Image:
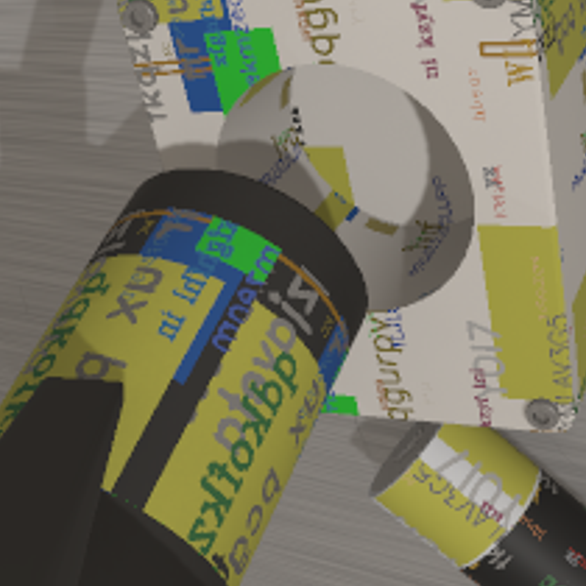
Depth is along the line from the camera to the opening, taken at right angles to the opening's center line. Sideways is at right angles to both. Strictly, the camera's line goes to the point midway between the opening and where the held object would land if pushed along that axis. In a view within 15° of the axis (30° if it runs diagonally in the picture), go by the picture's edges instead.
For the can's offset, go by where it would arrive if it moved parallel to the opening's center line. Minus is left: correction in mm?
4.8 mm
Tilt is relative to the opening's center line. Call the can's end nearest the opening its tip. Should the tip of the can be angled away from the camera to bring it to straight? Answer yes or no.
yes
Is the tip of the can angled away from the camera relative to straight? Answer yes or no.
no
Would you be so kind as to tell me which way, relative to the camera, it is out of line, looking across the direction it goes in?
Away from the camera
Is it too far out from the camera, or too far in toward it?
Too far out from the camera, 16.6 mm.
